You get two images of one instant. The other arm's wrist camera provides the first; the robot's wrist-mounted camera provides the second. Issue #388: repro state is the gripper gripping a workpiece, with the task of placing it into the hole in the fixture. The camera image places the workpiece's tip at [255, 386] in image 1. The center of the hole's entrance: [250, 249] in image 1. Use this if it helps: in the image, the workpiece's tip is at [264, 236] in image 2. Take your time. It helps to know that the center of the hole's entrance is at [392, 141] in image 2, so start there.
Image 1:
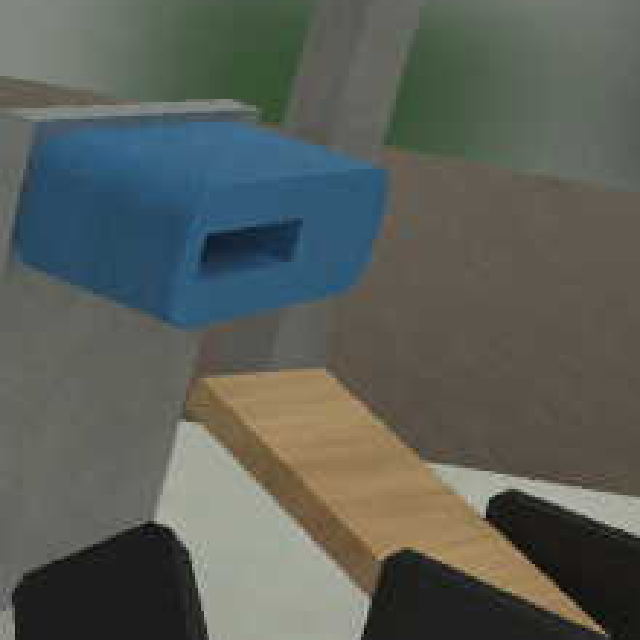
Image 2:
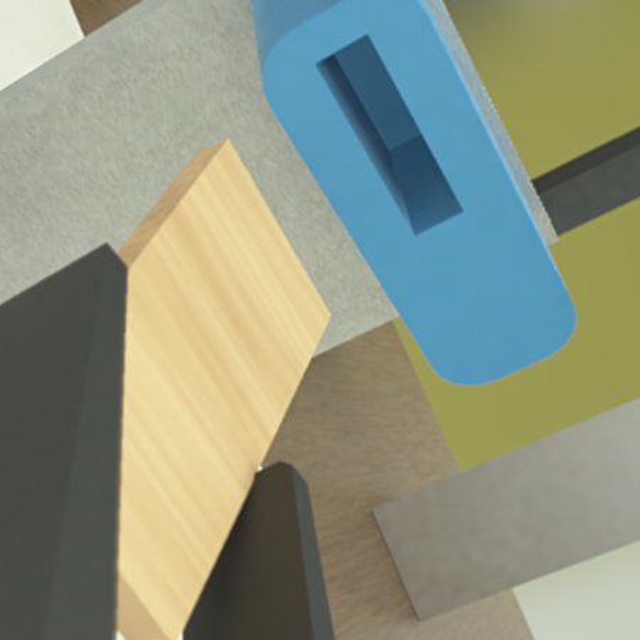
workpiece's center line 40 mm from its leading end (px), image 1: [411, 539]
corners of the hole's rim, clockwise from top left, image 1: [206, 234], [302, 218], [290, 263], [193, 282]
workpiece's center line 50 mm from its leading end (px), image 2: [148, 425]
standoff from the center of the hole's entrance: 8 mm
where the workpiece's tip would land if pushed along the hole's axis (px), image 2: [261, 209]
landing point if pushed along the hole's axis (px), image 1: [217, 370]

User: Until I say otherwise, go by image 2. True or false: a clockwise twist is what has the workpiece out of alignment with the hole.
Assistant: False

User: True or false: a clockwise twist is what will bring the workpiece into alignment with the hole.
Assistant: True

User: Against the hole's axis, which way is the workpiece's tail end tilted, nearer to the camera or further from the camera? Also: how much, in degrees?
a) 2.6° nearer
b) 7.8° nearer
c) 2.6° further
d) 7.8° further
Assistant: b

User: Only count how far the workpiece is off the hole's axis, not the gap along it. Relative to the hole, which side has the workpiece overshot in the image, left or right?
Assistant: Left

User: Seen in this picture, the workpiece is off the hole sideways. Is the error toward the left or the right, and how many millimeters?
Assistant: Toward the left, 22 mm

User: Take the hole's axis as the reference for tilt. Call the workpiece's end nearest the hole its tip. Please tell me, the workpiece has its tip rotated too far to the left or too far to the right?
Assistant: Too far to the right.

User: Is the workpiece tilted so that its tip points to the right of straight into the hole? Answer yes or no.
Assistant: yes

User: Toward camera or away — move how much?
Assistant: 7 mm toward the camera.

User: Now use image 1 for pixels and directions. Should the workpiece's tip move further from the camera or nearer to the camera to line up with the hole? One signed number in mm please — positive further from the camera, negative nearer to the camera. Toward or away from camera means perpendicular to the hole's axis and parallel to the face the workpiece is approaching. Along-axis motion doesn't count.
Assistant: -6

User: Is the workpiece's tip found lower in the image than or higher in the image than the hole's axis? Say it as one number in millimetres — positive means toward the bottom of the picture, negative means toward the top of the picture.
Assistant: 22
